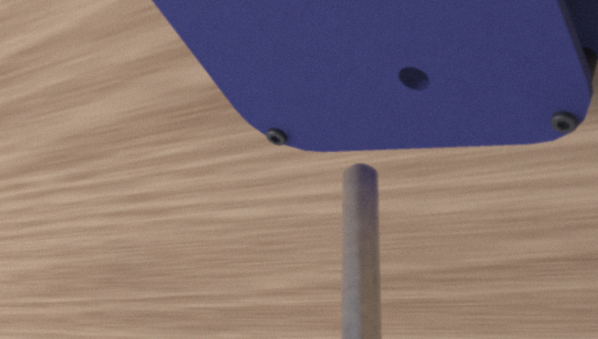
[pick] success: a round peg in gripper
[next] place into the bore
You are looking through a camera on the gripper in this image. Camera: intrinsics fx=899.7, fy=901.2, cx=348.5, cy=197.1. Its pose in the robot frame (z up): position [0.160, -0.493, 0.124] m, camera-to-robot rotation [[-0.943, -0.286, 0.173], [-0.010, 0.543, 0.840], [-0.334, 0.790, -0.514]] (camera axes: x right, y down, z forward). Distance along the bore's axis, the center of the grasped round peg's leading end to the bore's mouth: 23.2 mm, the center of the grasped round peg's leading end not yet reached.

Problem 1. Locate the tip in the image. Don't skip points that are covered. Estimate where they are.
[360, 170]

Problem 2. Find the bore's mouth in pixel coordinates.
[414, 78]

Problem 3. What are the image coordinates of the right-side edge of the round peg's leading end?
[371, 171]

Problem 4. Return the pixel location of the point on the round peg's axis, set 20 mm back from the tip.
[361, 295]

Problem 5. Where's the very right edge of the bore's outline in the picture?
[429, 85]

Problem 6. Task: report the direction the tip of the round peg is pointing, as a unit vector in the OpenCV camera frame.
[0.00, -0.82, 0.57]

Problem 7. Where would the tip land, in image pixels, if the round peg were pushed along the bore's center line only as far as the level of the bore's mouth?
[409, 53]

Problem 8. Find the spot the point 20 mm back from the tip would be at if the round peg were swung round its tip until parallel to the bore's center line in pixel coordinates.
[309, 289]

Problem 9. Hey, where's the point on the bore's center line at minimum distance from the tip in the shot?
[367, 193]

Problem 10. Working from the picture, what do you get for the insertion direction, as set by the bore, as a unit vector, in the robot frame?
[0.00, 0.00, -1.00]

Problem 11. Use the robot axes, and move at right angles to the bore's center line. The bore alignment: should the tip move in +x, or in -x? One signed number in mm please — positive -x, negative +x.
1.2

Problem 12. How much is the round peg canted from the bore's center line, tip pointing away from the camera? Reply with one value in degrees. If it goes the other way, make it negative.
6

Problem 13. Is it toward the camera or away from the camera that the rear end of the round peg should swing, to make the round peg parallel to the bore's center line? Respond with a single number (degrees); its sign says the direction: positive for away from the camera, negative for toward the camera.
6

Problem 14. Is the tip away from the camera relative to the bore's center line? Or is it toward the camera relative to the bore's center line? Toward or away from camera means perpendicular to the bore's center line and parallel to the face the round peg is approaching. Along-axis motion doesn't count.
toward

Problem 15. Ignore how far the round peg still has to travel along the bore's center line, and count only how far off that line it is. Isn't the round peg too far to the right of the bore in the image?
No

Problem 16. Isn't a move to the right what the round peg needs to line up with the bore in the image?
Yes

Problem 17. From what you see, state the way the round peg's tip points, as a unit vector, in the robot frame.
[0.33, 0.03, -0.94]

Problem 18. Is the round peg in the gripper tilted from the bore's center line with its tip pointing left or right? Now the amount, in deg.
left, 19 deg

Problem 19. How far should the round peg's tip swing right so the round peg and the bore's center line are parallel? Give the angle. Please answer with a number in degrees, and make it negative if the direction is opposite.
19

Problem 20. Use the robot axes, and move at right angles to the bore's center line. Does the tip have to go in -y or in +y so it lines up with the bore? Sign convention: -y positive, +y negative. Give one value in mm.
-5.4
